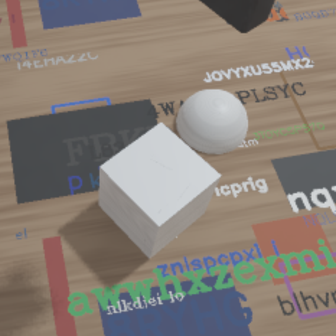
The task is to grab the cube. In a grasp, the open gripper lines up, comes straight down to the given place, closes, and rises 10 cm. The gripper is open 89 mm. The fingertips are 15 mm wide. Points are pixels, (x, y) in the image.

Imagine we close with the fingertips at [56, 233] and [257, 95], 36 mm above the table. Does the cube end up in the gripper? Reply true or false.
false
